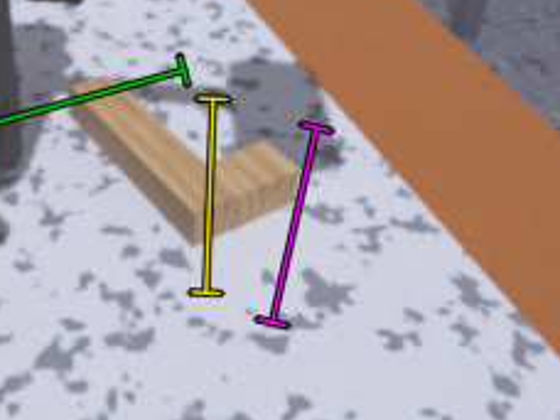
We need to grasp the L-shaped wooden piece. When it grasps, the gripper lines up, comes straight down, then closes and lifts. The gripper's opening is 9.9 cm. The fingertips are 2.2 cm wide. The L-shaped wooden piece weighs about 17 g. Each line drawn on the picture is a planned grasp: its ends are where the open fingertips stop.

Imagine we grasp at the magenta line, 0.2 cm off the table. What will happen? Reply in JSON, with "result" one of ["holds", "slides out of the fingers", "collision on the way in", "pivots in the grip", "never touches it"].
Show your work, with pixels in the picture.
Open fingertips: (272, 322) and (316, 127)
Way in: clear.
The fingers overlap it by 1.2 cm from their tips.
They meet a corner or a slope.
That's too steep for friction to hold.
Answer: {"result": "slides out of the fingers"}
